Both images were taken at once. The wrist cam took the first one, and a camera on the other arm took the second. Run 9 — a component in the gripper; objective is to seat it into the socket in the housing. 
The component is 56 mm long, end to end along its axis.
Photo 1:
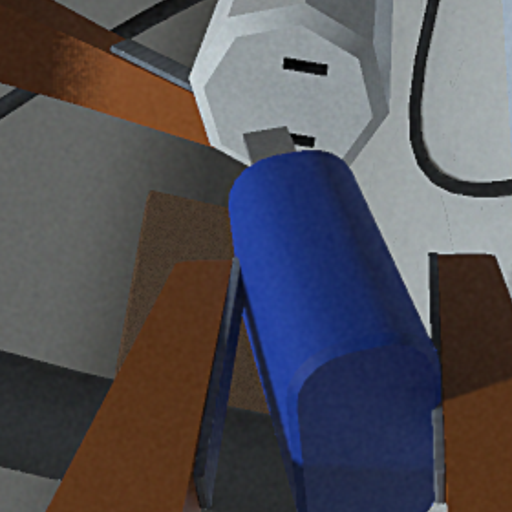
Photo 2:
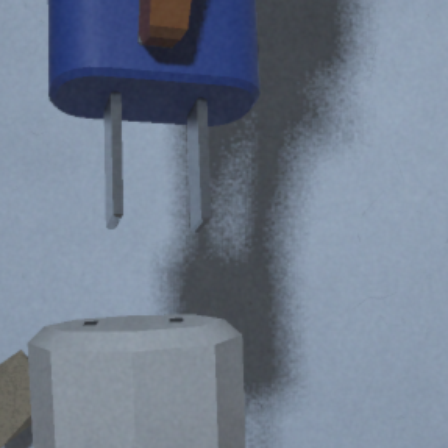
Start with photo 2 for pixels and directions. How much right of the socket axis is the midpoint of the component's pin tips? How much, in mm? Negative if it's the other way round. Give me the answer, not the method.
4

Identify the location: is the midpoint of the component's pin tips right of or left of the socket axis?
right

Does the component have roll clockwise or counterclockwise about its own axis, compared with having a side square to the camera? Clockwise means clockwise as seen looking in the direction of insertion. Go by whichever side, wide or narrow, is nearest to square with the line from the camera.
counterclockwise

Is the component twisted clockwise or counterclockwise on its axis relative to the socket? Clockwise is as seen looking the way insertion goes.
counterclockwise

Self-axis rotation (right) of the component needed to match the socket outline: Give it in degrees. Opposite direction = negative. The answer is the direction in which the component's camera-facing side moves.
-13

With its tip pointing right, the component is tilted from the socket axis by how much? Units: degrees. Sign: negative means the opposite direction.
-1

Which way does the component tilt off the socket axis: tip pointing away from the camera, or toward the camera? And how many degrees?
17 degrees toward

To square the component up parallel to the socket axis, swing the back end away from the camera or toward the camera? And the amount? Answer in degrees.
17 degrees toward

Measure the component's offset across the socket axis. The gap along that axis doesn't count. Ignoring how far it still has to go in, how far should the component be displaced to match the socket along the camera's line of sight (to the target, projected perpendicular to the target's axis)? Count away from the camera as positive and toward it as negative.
+3 mm

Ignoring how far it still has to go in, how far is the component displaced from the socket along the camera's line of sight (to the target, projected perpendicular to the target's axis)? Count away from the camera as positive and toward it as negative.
-3 mm
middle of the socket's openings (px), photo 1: [299, 103]
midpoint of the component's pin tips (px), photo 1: [268, 169]
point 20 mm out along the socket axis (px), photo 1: [287, 168]
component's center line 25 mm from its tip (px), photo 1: [306, 275]
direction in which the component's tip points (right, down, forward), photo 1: [-0.28, -0.52, 0.81]
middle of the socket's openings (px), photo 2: [133, 321]
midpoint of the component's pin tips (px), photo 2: [158, 225]
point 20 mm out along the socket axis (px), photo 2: [127, 185]
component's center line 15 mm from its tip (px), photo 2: [155, 127]
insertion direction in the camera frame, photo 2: [0.04, 0.99, 0.11]
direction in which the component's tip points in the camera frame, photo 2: [0.03, 0.98, -0.19]
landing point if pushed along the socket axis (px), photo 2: [162, 322]
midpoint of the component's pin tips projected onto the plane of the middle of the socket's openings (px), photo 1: [277, 124]

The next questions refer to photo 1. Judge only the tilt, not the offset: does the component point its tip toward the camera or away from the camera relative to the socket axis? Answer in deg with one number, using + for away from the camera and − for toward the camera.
0

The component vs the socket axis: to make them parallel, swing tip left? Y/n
no
